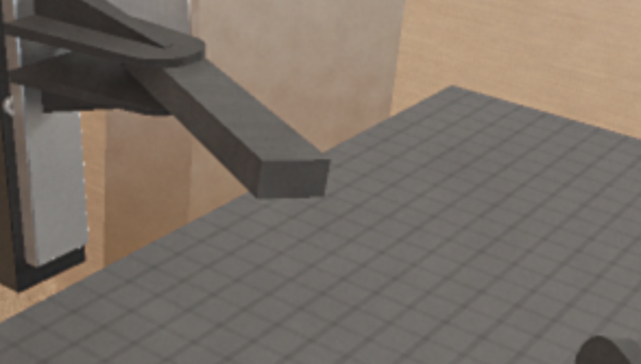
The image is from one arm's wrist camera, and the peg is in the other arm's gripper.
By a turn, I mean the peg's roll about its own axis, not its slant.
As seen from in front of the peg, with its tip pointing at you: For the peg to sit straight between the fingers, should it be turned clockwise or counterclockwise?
counterclockwise
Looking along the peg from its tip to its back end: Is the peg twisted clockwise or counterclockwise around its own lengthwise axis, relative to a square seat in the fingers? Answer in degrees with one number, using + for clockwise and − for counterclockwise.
9
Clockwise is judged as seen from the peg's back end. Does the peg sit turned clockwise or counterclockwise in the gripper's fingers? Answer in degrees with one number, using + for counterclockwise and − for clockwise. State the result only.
9
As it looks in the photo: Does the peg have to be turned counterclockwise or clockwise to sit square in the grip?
counterclockwise
